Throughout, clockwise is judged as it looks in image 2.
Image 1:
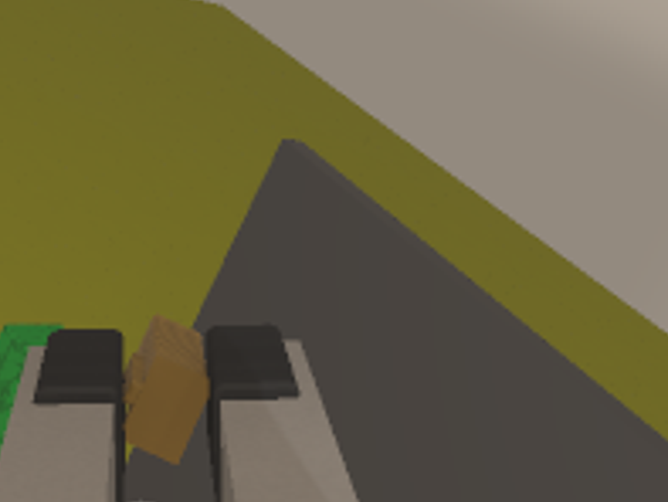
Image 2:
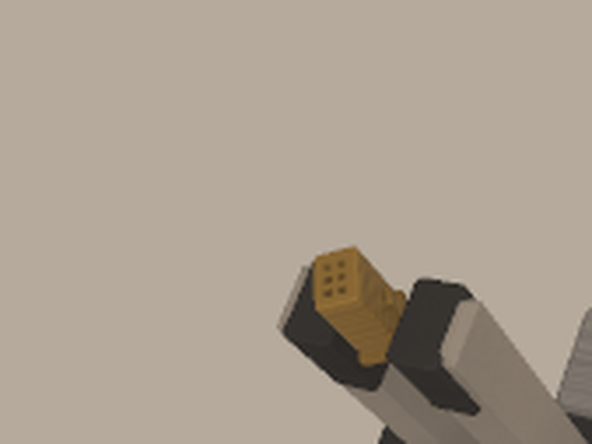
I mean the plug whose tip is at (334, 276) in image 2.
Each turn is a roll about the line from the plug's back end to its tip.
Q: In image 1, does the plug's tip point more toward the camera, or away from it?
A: away

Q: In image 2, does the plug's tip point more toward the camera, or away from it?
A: toward

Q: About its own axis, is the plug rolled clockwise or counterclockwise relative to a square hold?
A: counterclockwise

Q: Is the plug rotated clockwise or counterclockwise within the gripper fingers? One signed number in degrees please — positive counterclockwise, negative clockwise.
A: +25.7
